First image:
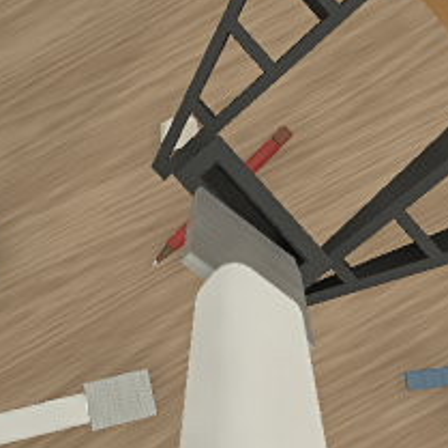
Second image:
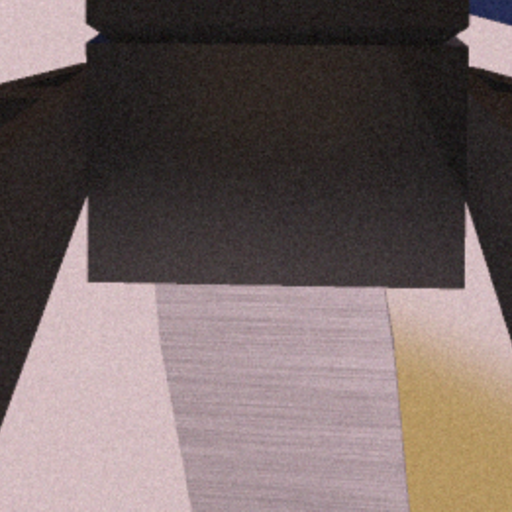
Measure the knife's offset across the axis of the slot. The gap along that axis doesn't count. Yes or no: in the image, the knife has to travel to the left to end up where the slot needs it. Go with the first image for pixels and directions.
No

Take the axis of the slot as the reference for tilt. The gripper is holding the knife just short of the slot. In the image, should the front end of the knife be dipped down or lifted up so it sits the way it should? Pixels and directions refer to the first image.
down

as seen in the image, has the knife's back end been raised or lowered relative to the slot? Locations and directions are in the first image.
it's been lowered.

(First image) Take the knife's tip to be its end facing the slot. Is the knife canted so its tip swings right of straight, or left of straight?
Right

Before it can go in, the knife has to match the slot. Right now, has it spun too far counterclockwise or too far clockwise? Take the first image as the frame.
counterclockwise

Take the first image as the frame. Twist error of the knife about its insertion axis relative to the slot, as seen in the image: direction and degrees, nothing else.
counterclockwise 9°
